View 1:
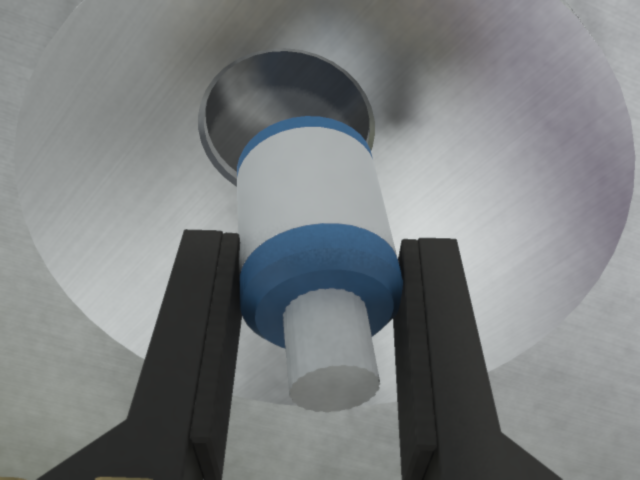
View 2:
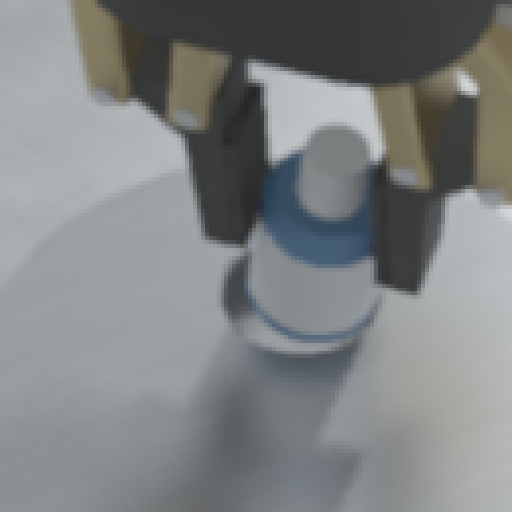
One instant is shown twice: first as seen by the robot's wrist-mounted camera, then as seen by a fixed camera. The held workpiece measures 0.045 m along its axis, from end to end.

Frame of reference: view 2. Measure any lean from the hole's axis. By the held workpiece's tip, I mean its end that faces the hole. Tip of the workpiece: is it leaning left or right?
Left.
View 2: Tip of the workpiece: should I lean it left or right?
Right.
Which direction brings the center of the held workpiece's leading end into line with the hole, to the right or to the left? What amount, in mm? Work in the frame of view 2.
1.9 mm left
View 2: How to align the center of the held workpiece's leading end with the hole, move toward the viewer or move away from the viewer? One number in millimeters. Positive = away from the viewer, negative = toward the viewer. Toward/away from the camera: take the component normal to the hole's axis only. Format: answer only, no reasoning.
4.9
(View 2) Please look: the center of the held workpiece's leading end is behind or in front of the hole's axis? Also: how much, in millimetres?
4.9 mm in front
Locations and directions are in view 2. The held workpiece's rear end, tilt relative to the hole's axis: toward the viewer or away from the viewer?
toward
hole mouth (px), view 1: (286, 132)
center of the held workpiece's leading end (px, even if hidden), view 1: (304, 164)
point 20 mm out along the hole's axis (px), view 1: (278, 201)
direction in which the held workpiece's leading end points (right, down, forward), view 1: [-0.10, -0.73, 0.67]
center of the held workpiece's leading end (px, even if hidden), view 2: (311, 295)
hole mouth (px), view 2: (301, 289)
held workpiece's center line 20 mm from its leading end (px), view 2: (323, 232)
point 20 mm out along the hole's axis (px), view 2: (302, 214)
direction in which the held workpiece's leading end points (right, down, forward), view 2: [-0.11, 0.61, 0.78]
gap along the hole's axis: 3.9 mm
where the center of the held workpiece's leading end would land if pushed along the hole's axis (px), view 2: (311, 309)
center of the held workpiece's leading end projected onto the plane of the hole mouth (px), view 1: (305, 152)
